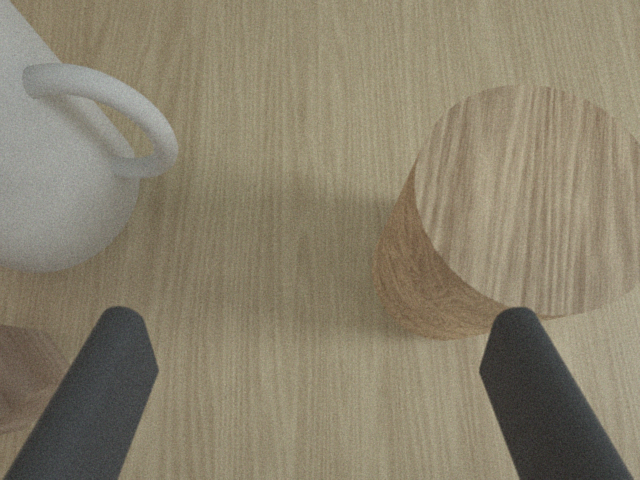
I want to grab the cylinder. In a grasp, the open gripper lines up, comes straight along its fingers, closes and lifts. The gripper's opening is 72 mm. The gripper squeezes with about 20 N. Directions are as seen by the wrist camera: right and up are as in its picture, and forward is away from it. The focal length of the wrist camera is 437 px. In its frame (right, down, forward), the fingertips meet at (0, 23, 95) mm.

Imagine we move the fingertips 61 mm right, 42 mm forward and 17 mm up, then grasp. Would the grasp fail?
No
